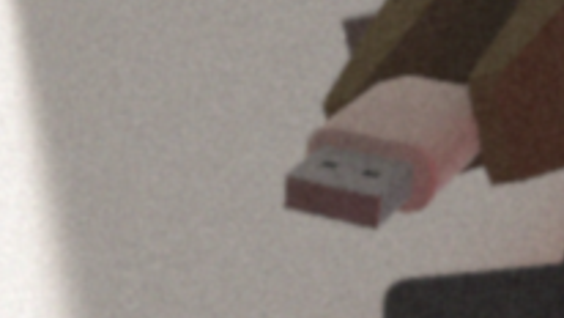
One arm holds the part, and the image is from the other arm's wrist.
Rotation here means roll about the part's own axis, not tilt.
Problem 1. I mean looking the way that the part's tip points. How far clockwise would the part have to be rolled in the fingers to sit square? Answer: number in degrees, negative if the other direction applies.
20
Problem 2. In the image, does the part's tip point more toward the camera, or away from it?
Toward
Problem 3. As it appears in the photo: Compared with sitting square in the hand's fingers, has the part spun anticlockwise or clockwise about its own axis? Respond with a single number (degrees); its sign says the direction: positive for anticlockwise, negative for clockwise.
-20
